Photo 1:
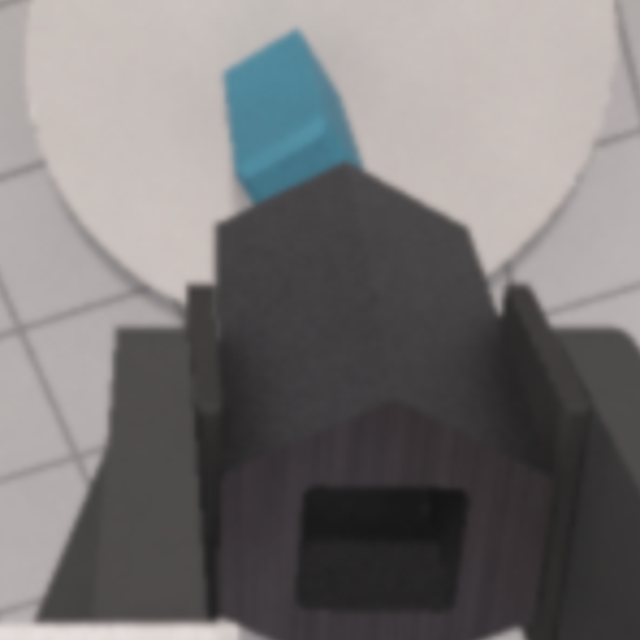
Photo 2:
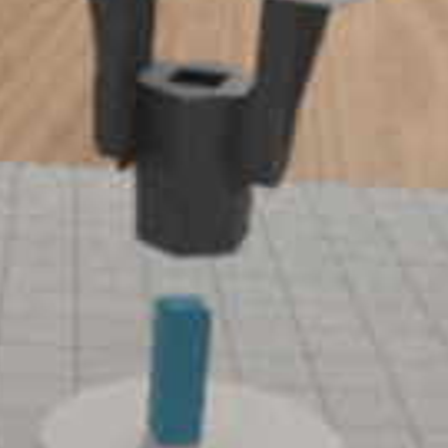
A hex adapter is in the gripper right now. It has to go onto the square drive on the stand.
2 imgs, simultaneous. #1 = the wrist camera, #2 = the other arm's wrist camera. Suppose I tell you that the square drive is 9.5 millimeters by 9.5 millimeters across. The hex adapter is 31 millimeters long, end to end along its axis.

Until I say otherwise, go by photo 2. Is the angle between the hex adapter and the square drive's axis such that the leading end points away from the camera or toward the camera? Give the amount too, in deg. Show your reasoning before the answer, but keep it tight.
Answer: If it were straight, the hex adapter would be seen about 71° from end-on
It's seen about 66° from end-on
Its rear end leans 71 - 66 = 5° toward the camera, so its leading end points away from the camera
Answer: Away, 5°

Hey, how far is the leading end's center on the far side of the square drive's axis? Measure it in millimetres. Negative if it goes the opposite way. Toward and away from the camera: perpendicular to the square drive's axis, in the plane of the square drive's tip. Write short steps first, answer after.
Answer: Photo 2: leading end at [192, 236], square drive at [184, 301]
Photo 1: leading end at [336, 286], square drive at [305, 190]
Let g be the gap along the axis, d the offset away from photo 2's camera, and s the offset to the right in photo 2
s ≈ 0.7 mm
In photo 2 it looks 12.5 mm out along the axis: 0.93 g + 0.36 d = 12.5
In photo 1 it looks 8.0 mm out along the axis: 0.39 g - 0.92 d - 0.01 s = 8.0
Solving: g = 14.4 mm, d = -2.6 mm
Answer: -2.6

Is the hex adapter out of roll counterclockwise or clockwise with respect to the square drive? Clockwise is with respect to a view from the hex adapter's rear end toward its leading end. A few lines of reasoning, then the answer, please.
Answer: Across its leading end, its midline runs from [143, 228] to [242, 244]
Matched to the square drive, that would run from [142, 240] to [241, 232]
So it's rolled about 32° clockwise
Answer: Clockwise

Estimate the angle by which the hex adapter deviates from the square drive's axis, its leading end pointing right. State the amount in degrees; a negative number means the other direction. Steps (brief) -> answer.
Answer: Leading end at [192, 236]
30 mm back along its center line: [198, 82]
If it were straight, that would be at [205, 78]
The difference has a component of 6.2 px left
At about 5.58 px/mm, that's 6.2 / 5.58 = 1.1 mm
Its rear end leans asin(1.1 / 30) = 2° that way, so its leading end points right
Answer: +2

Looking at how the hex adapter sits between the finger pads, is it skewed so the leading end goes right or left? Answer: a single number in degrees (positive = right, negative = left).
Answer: +2

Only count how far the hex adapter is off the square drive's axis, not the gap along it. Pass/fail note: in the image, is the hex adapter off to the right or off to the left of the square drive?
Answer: Off to the right

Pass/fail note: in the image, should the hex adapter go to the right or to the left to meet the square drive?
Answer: To the left

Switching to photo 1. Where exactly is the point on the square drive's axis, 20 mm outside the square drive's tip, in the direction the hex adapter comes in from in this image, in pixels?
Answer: [328, 290]

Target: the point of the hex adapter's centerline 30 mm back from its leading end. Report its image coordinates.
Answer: [379, 542]

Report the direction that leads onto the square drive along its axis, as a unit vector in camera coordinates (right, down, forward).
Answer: [0.02, -0.39, 0.92]

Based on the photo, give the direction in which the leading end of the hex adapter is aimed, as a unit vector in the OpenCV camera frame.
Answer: [0.03, -0.48, 0.88]

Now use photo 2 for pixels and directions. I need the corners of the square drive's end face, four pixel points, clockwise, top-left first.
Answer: [159, 294], [197, 293], [209, 308], [170, 309]

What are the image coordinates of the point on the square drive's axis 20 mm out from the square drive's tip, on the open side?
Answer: [191, 203]

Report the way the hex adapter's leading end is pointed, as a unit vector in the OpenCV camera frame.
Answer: [-0.07, 0.84, 0.54]

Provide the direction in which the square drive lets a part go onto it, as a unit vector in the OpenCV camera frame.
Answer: [-0.11, 0.88, 0.46]

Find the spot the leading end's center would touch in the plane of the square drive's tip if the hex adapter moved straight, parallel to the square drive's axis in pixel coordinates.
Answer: [187, 306]

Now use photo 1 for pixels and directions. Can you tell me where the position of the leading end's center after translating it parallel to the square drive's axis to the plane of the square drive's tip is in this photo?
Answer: [319, 214]
